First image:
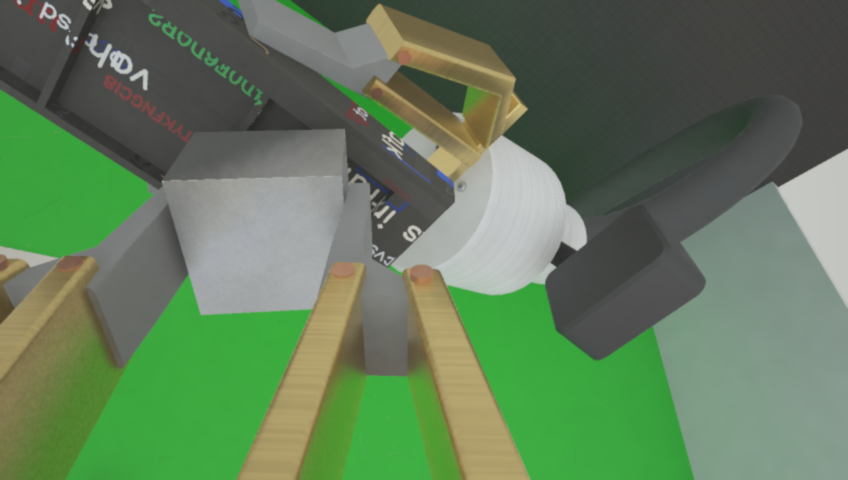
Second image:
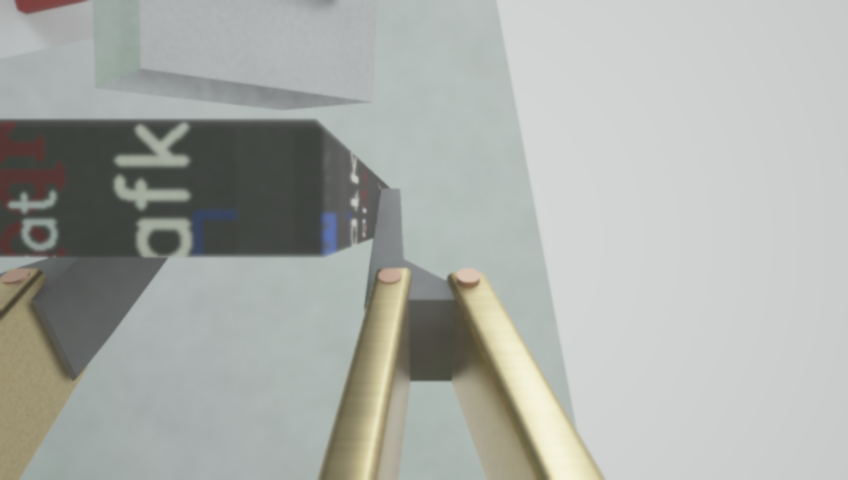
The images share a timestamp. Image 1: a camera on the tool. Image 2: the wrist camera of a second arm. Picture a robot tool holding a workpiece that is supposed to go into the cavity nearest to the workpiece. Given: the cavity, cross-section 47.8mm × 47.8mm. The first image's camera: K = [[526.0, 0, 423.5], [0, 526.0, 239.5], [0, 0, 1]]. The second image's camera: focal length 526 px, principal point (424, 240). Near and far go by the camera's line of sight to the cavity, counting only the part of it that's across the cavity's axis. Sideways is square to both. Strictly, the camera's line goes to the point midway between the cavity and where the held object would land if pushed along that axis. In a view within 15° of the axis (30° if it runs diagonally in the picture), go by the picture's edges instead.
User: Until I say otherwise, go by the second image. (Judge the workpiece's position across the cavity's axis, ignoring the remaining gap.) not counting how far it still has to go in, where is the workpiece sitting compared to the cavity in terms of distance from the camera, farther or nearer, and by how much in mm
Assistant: farther, 2 mm
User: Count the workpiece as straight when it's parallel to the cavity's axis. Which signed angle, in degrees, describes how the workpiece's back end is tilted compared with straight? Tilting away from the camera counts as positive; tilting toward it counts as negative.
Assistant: -7°
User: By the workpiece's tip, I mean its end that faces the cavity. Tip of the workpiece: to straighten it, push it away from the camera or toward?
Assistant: Toward
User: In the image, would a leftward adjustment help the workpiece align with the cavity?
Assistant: Yes
